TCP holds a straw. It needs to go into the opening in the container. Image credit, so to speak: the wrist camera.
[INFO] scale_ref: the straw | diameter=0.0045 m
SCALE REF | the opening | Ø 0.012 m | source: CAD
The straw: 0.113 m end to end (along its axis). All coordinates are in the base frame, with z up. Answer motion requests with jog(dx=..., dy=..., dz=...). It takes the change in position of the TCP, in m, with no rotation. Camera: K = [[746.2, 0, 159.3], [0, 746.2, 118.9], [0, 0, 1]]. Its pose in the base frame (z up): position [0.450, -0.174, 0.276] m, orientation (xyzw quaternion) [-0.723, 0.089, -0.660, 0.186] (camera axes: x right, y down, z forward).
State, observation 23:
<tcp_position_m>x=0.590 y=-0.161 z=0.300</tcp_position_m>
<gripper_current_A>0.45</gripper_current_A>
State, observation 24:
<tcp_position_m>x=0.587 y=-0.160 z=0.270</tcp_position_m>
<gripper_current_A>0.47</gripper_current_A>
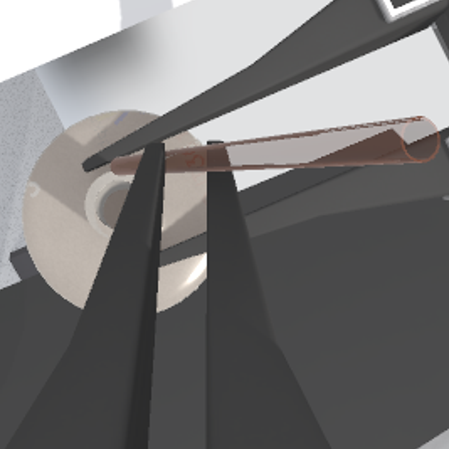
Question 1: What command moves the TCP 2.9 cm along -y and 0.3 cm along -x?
jog(dx=-0.003, dy=-0.029, dz=0.000)
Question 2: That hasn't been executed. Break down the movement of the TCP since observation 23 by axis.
x=-0.003 y=0.001 z=-0.030
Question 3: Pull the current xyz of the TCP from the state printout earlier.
x=0.587 y=-0.160 z=0.270
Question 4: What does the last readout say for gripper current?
0.47 A
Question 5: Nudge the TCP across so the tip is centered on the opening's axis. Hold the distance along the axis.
jog(dx=0.000, dy=-0.008, dz=-0.003)
